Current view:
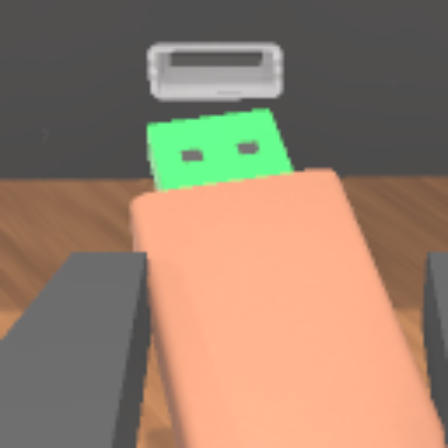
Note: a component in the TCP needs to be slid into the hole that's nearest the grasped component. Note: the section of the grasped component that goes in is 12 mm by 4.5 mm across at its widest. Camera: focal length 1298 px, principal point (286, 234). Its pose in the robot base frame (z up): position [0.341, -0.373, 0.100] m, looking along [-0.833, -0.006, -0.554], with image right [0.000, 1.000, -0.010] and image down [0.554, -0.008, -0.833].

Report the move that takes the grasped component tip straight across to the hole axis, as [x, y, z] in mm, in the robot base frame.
[0.0, 0.1, 0.4]
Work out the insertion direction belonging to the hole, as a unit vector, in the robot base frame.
[-1.00, 0.00, 0.00]
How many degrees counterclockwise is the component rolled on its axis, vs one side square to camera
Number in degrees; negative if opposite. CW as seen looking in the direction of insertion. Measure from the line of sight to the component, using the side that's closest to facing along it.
-13
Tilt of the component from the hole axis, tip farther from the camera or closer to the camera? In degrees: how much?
closer, 7 degrees
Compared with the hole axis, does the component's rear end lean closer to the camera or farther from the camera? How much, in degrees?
farther, 7 degrees
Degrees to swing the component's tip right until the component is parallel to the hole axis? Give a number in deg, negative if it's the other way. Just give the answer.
14
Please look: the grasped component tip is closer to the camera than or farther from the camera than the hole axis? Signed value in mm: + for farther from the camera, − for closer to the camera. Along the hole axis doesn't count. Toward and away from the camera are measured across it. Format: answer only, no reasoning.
0.4
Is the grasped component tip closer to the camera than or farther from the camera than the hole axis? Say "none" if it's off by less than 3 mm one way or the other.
none
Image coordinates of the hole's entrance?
(215, 71)
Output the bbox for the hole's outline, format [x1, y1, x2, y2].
[155, 50, 274, 92]
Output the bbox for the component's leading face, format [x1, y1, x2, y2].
[146, 107, 269, 160]
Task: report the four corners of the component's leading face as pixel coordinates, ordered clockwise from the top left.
(146, 123), (269, 107), (269, 144), (148, 160)
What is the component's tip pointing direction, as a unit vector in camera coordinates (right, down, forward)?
[-0.23, -0.66, 0.72]
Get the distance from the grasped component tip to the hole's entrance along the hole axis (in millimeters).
12.5 mm
